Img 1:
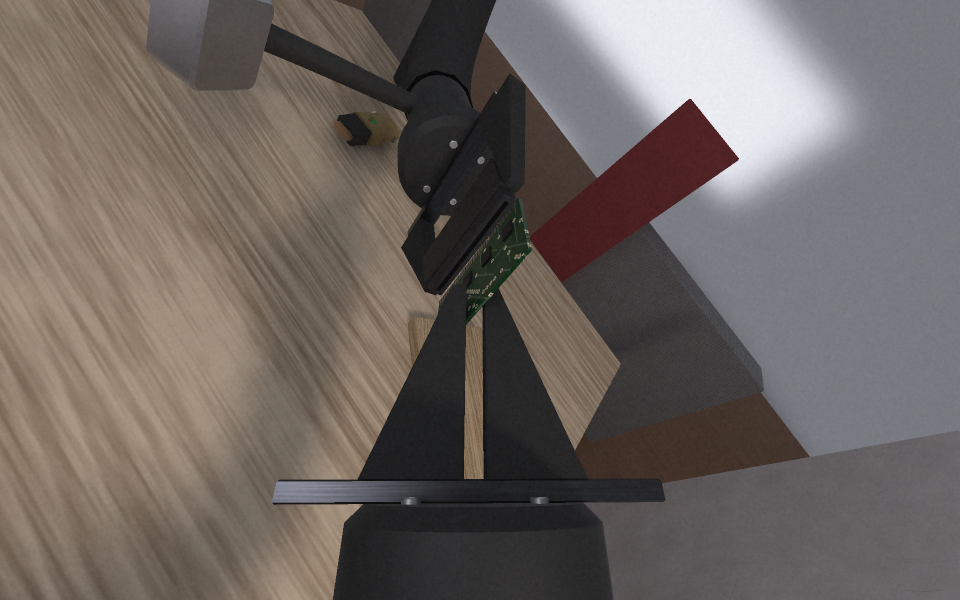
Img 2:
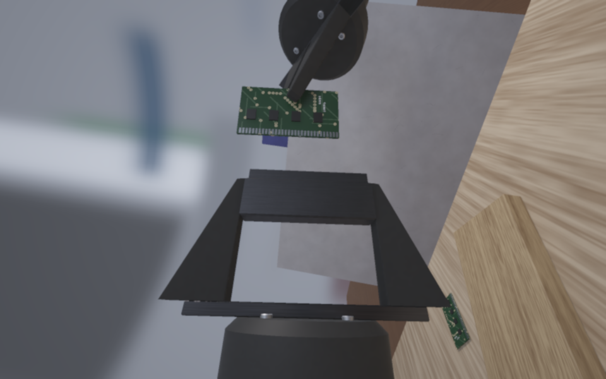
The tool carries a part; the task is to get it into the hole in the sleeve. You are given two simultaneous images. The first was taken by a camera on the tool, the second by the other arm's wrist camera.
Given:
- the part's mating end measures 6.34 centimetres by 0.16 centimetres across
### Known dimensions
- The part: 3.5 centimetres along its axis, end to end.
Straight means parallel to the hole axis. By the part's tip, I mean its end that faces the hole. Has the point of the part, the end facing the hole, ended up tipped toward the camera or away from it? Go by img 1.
Away from it

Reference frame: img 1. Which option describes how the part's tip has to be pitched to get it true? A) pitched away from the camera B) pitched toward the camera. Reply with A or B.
B

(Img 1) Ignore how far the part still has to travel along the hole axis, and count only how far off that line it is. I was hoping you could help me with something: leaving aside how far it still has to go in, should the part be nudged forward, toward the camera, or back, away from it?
back

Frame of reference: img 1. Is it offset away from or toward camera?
Toward

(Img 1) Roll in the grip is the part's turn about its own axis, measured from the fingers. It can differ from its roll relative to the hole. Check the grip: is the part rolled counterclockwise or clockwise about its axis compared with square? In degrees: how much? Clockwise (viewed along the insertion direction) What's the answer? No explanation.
29° clockwise

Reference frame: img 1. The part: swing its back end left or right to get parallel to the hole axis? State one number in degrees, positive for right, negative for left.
8

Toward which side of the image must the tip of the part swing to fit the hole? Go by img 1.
Left
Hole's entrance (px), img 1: (469, 251)
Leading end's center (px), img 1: (475, 255)
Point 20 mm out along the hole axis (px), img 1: (475, 278)
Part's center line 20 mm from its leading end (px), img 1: (475, 285)
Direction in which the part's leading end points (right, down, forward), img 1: [-0.01, -0.67, 0.74]
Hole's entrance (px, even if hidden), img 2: (308, 174)
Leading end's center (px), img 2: (288, 136)
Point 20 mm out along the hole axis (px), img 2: (308, 148)
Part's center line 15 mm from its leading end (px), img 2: (289, 115)
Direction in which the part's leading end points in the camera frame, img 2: [-0.02, 0.96, -0.29]
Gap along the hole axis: 2.16 cm
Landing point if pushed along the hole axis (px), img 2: (286, 165)
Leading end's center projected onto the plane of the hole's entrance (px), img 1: (468, 225)

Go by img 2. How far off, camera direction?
8.7 mm too close to the camera.

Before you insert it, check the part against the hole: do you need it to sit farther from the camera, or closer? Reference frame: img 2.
Farther
